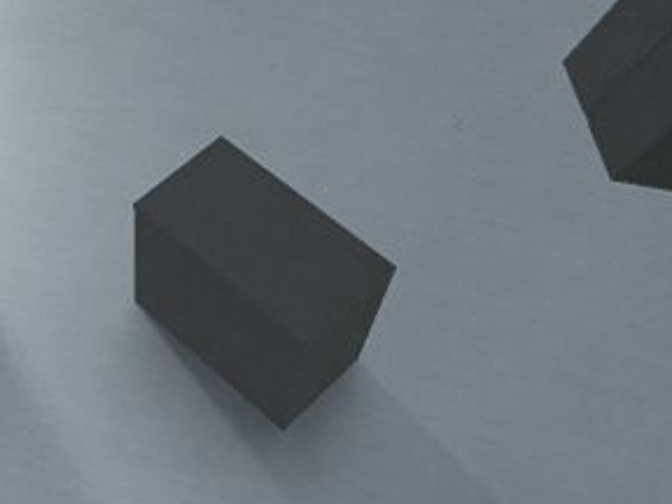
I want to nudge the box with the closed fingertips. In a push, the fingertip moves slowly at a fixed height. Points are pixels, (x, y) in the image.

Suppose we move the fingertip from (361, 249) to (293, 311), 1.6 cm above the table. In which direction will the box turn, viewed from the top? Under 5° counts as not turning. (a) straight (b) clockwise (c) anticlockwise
b
